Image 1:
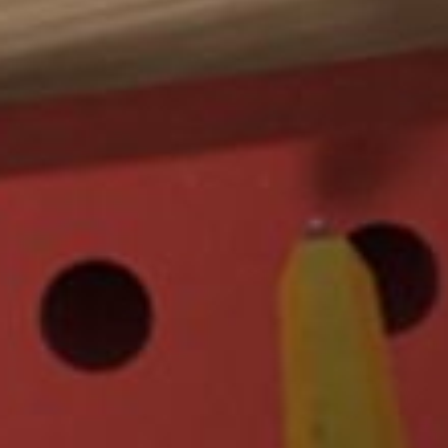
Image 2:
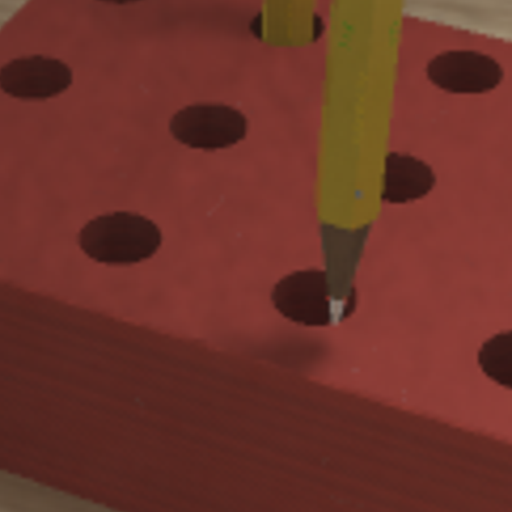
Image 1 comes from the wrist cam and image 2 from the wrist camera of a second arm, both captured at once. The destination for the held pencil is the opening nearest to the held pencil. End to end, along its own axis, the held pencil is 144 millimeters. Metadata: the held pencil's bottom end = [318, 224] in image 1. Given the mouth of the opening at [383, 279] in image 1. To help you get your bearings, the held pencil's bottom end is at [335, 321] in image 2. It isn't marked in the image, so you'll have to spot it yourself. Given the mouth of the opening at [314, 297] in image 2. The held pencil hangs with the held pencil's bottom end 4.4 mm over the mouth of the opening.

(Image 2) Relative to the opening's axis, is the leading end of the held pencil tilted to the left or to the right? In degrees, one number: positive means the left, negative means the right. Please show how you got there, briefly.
Leading end at [335, 321]
50 mm back along its center line: [363, 41]
If it were straight, that would be at [359, 41]
The difference has a component of 4.1 px to the right
At about 7.39 px/mm, that's 4.1 / 7.39 = 0.6 mm
Its tail end leans asin(0.6 / 50) = 1° that way, so its leading end points to the left
Final answer: 1
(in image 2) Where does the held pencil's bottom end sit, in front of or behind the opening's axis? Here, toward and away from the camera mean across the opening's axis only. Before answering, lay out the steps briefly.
Image 2: leading end at [335, 321], opening at [314, 297]
Image 1: leading end at [318, 224], opening at [383, 279]
Let g be the gap along the axis, d the offset away from image 2's camera, and s the offset to the right in image 2
s ≈ 3.5 mm
In image 2 it looks -3.5 mm out along the axis: 0.77 g + 0.64 d = -3.5
In image 1 it looks -7.9 mm out along the axis: 0.3 g + 0.93 d + 0.21 s = -7.9
Solving: g = 4.3 mm, d = -10.7 mm
Final answer: in front
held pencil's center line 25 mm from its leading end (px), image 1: [326, 289]
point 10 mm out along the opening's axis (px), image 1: [389, 305]
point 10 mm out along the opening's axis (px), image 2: [318, 247]
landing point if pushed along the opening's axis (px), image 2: [333, 342]
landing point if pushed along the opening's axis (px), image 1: [316, 213]
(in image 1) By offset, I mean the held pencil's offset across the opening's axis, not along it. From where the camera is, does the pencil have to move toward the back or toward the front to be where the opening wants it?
back
